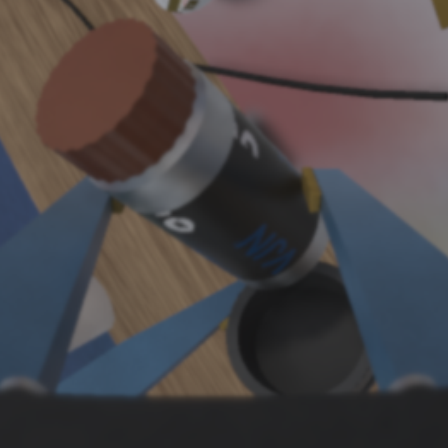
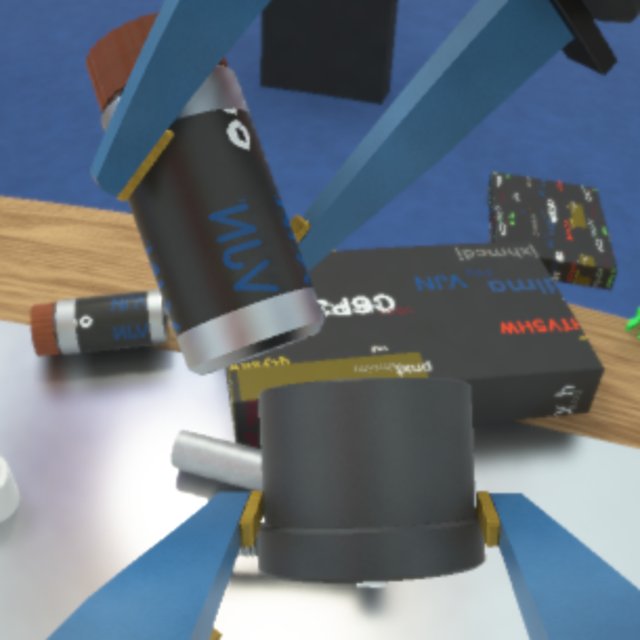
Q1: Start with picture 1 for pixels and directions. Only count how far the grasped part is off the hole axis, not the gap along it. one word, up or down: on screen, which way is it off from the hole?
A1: up
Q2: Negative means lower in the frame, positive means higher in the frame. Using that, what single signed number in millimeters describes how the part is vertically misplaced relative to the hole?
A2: +23.2 mm
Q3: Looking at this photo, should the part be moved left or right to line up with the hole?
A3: It should be moved right.
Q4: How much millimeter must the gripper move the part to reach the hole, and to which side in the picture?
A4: 3.1 mm to the right
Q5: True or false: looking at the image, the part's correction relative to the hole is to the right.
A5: True
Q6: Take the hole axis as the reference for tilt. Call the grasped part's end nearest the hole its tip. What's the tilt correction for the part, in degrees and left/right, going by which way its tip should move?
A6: 17° left
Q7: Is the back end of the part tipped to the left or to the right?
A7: left
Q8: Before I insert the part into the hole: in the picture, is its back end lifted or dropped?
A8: Lifted
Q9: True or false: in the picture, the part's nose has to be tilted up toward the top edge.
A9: True
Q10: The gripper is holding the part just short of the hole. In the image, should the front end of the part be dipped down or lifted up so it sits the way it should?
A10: up
